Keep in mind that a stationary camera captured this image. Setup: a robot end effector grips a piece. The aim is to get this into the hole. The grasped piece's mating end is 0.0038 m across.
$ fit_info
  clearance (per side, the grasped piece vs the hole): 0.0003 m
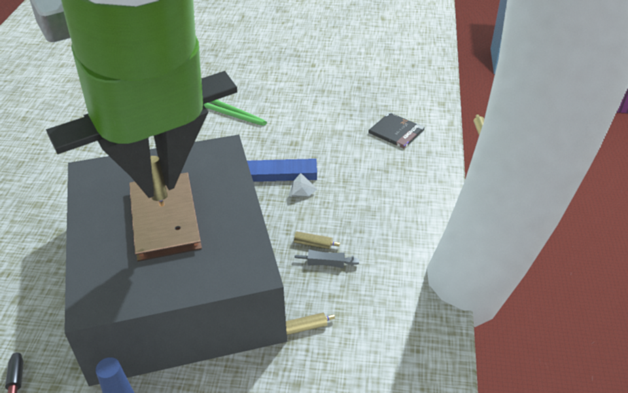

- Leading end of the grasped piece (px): x=161, y=205
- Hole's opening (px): x=177, y=228
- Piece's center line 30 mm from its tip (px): x=153, y=172
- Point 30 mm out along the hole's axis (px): x=171, y=199
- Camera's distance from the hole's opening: 51.4 cm
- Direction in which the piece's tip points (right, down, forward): [0.05, 0.78, 0.63]
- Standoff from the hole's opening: 25.6 mm
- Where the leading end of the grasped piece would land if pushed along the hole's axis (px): x=167, y=229
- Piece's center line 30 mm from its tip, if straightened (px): x=154, y=174
